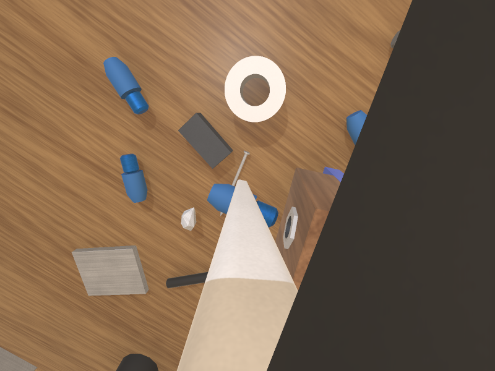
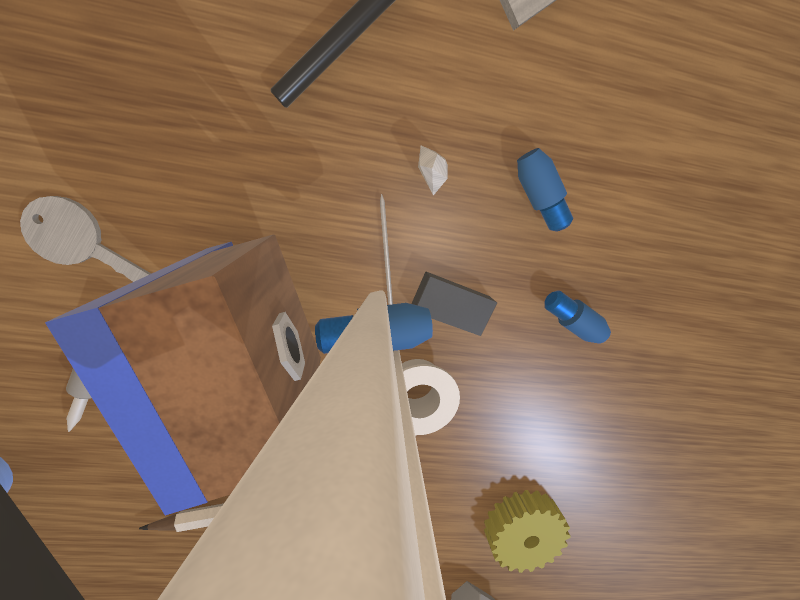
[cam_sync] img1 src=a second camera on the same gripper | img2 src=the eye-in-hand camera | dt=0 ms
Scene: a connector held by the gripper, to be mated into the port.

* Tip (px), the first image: (275, 218)
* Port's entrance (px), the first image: (288, 227)
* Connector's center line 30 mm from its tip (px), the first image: (223, 197)
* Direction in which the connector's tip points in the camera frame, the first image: [0.92, 0.39, 0.02]
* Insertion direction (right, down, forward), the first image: [0.98, 0.22, -0.02]
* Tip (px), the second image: (317, 337)
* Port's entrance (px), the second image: (292, 344)
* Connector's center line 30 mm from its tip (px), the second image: (407, 325)
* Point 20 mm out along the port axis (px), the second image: (354, 326)
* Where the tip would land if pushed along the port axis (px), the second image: (295, 343)
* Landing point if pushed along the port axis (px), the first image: (288, 221)

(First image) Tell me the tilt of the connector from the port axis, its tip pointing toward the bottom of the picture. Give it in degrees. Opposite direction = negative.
10

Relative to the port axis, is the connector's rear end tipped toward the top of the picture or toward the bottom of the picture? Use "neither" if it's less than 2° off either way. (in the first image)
Up

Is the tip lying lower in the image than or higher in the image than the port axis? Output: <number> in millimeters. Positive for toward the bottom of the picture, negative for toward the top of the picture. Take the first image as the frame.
-3

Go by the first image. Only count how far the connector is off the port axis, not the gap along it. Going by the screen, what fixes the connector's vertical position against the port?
Bring it lower

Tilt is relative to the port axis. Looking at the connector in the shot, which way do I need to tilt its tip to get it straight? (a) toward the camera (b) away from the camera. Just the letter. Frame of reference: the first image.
a

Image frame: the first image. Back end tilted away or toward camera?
toward

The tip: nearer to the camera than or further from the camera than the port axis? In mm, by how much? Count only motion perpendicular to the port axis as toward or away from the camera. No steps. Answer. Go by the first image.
Further, 3 mm

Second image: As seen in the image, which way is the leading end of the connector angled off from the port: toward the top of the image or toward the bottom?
top

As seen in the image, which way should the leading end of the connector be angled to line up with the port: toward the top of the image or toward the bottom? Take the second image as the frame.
bottom
